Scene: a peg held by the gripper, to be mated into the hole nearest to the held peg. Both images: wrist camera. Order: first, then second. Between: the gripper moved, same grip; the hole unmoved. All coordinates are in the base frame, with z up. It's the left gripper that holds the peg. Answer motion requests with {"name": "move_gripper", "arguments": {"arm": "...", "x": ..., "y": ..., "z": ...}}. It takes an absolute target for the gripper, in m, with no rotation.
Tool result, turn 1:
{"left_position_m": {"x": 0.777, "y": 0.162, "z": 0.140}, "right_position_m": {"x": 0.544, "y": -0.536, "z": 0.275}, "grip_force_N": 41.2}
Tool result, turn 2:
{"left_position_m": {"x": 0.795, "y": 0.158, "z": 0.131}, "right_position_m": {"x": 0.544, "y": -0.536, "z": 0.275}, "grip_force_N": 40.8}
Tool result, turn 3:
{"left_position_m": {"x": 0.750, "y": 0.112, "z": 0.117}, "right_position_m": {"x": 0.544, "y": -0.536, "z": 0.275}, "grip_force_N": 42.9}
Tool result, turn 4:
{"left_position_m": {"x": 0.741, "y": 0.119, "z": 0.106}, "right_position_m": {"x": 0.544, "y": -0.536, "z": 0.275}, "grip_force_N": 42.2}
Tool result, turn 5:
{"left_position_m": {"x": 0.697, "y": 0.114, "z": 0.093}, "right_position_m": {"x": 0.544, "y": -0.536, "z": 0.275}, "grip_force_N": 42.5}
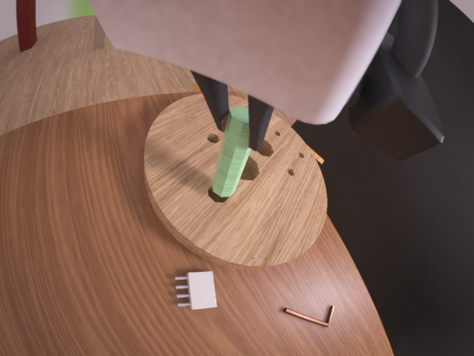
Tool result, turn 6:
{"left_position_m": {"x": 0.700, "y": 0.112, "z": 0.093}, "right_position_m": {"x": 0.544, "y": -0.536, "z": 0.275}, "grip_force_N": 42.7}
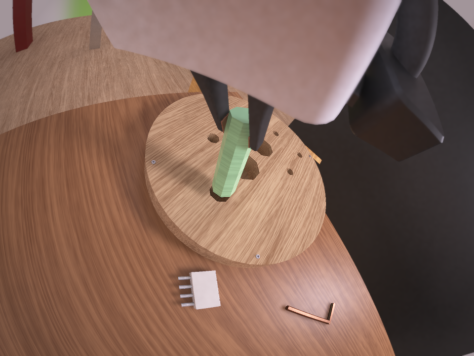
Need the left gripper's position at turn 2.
{"x": 0.795, "y": 0.158, "z": 0.131}
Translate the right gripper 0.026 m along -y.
{"name": "move_gripper", "arguments": {"arm": "right", "x": 0.544, "y": -0.562, "z": 0.275}}
